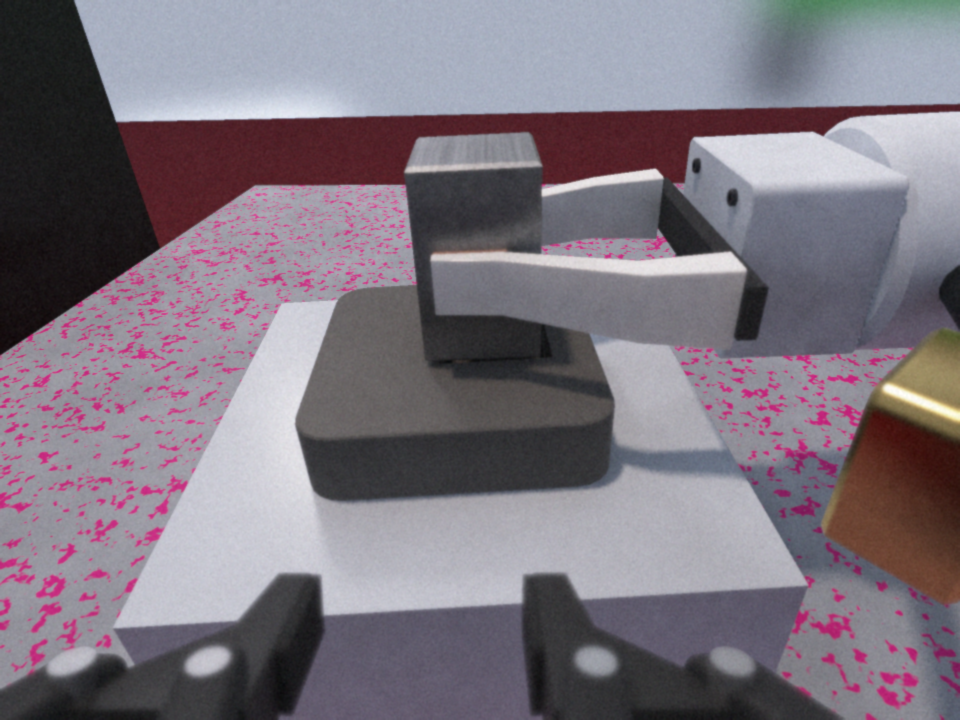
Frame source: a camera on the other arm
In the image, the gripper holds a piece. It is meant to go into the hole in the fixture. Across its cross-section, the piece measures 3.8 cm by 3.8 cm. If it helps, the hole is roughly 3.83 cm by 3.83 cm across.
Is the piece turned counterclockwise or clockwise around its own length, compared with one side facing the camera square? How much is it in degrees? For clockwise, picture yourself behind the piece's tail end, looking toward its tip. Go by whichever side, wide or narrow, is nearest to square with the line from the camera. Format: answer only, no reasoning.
Clockwise, 1°

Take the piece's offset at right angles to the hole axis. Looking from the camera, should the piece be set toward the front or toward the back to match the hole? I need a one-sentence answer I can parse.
It should be set toward the back.

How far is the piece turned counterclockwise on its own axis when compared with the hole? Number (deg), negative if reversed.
-2

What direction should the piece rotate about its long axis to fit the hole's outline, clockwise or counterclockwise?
Counterclockwise

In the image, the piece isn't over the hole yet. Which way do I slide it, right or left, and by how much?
Right, 3.6 mm

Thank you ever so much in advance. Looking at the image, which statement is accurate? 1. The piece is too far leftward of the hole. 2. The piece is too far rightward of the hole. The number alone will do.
1
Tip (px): (482, 332)
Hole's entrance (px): (492, 332)
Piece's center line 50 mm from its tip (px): (475, 193)
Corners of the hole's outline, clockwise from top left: (440, 310), (539, 305), (552, 357), (438, 364)
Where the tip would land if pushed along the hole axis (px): (482, 336)
